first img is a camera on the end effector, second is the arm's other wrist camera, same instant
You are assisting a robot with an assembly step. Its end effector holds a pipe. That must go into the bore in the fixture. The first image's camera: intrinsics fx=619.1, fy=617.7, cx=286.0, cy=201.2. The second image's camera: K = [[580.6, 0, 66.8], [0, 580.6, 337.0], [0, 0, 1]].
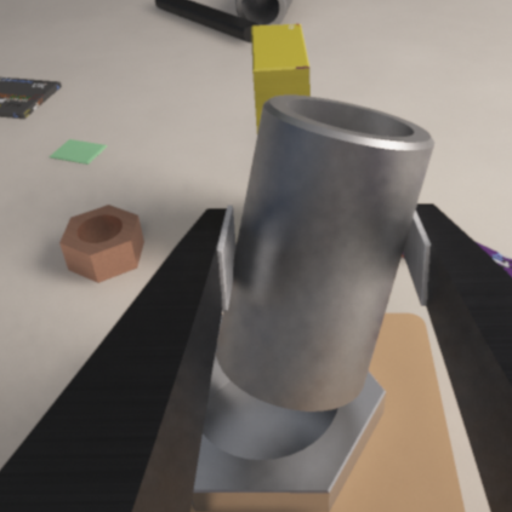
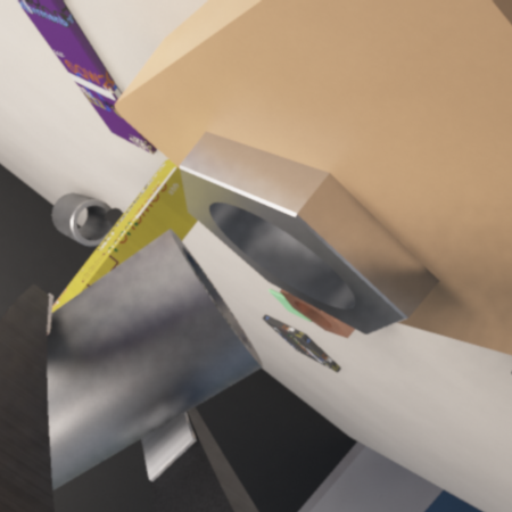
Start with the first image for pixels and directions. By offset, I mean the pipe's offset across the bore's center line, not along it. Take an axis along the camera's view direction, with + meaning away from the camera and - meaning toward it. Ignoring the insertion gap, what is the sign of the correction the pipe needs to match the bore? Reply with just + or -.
+

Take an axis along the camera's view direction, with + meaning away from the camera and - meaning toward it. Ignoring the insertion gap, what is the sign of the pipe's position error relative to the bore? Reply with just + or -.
-

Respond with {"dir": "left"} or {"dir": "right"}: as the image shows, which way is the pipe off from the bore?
{"dir": "right"}

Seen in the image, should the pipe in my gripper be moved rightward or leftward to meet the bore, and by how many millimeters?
Leftward, 6.4 mm

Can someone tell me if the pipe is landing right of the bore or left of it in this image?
It's landing right of it.

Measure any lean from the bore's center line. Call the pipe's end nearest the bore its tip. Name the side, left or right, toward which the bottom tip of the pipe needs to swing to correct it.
right

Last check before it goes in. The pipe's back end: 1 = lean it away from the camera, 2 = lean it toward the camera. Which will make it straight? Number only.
2
